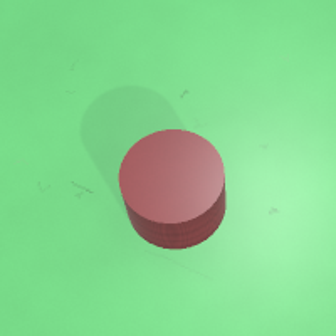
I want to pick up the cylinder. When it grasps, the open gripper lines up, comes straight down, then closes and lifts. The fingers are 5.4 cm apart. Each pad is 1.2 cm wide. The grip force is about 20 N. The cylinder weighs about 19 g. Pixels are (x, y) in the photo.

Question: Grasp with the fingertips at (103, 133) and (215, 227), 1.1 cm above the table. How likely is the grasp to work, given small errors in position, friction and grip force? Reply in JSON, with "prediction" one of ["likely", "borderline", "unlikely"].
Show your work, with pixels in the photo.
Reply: Way in: clear.
The fingers overlap it by 1.0 cm from their tips.
Width at the pads: 3.4 cm
Once gripped, the pads press on it head-on.
Weight: about 19 g
Center of mass: (174, 189), 0.1 cm horizontally from the middle of where it's gripped
The pads can hold that.
Answer: {"prediction": "likely"}
